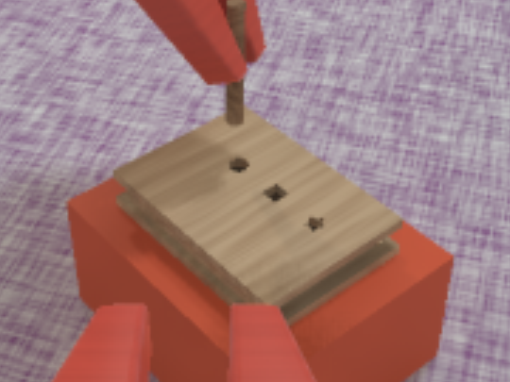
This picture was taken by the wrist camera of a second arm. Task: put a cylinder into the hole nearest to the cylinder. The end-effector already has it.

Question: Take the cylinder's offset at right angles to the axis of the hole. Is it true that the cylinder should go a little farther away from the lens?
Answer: No
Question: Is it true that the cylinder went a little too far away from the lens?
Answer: Yes
